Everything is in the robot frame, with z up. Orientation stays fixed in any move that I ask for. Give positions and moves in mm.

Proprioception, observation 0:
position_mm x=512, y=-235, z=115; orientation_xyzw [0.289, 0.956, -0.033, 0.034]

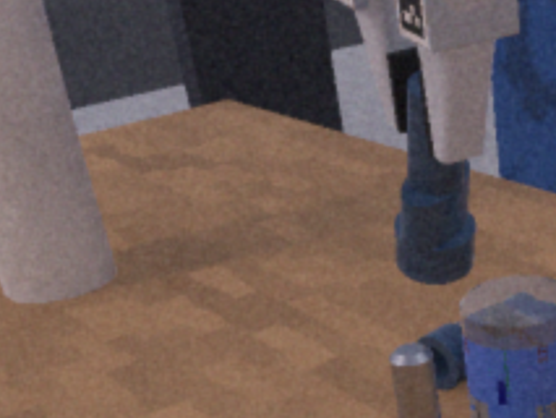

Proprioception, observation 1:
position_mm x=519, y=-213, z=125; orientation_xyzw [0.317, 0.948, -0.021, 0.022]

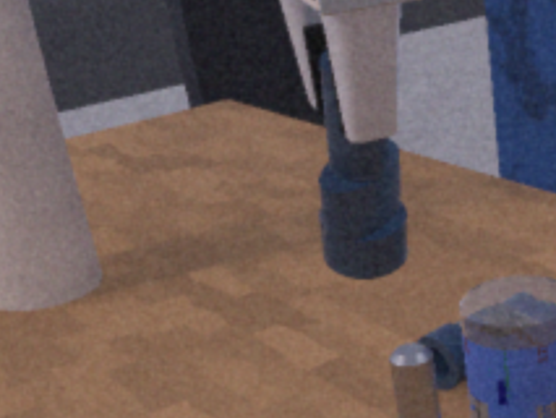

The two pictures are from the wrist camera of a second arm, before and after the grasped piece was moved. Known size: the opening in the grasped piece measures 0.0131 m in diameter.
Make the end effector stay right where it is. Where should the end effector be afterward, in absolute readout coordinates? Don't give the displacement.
x=519, y=-213, z=125

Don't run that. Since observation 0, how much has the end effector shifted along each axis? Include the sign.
x=7, y=22, z=10
